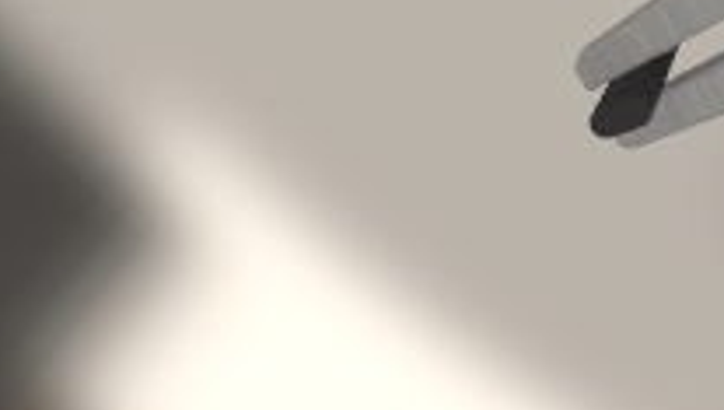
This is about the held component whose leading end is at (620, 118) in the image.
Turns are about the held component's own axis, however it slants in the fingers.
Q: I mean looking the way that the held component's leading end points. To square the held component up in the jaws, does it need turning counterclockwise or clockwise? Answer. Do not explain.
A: clockwise

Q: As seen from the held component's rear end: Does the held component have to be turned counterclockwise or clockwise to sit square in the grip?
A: clockwise
